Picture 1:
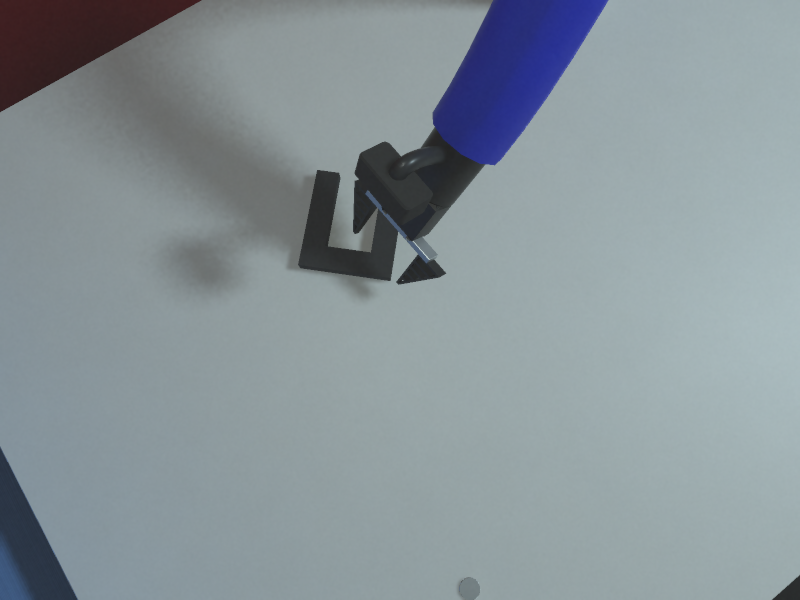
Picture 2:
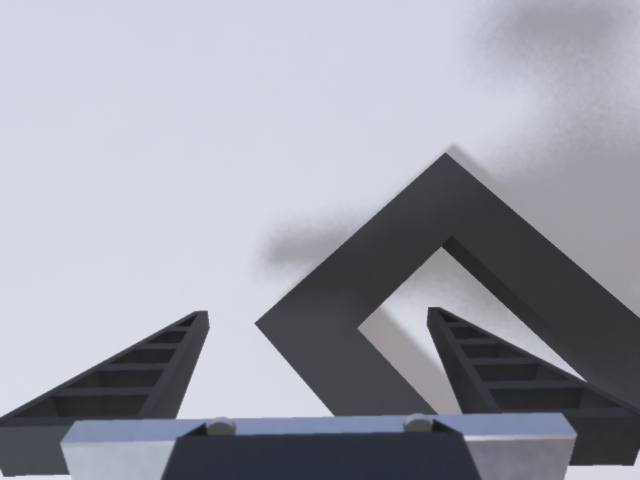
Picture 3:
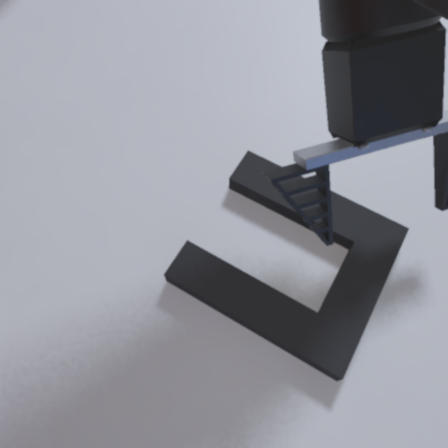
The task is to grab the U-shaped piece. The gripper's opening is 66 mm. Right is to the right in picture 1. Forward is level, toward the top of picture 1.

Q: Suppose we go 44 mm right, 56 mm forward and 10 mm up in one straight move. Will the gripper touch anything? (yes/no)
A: no
